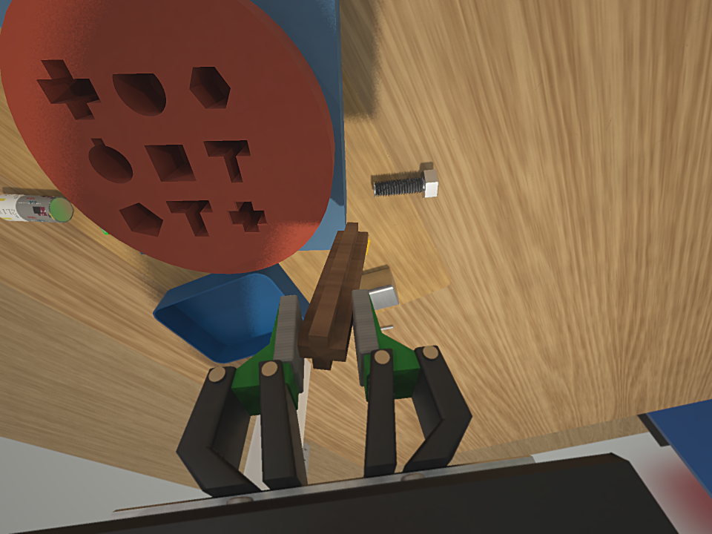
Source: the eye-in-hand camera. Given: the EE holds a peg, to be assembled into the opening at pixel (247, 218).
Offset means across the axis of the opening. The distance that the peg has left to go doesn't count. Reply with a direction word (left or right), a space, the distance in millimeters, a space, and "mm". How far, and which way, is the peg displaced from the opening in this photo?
right 61.6 mm

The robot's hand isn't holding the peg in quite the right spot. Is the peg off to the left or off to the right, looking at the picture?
It's off to the right.

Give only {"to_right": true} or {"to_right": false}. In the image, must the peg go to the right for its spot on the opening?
{"to_right": false}

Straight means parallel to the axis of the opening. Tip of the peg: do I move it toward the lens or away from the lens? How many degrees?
Toward the lens, 2°

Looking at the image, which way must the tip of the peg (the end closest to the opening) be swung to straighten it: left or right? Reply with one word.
left

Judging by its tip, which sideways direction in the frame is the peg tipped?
Right

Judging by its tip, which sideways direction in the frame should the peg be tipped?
Left
